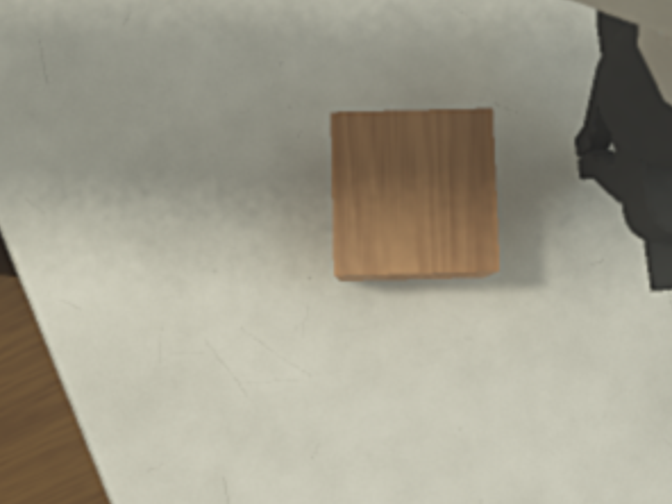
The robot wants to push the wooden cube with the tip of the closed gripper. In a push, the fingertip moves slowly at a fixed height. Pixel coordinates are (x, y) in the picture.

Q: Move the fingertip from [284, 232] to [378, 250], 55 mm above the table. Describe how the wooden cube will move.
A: It slides, and turns counterclockwise by about 20° (seen from above).
